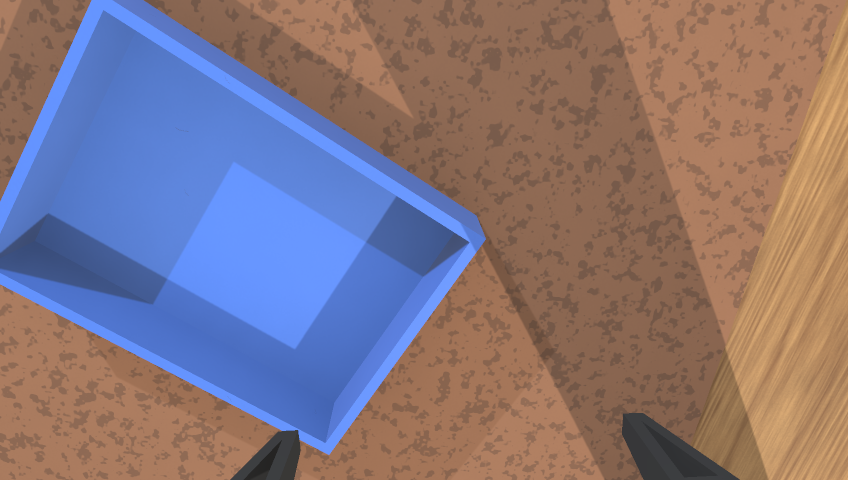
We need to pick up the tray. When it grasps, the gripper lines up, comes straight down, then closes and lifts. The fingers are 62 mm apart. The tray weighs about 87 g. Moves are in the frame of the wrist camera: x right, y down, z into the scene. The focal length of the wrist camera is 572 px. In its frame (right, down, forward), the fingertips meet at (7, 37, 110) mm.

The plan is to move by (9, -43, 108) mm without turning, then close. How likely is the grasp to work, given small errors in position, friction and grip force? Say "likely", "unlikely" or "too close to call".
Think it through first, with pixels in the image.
Open fingertips: (383, 227) and (546, 219)
Their height above the table: 8 mm
Way in: clear.
The fingers overlap it by 22 mm from their tips.
Width at the pads: 10 mm
Once gripped, the pads press on it about 20° from head-on.
Weight: about 87 g
Center of mass: (244, 235), 84 mm horizontally from the middle of where it's gripped
The pads can hold that.
Answer: likely
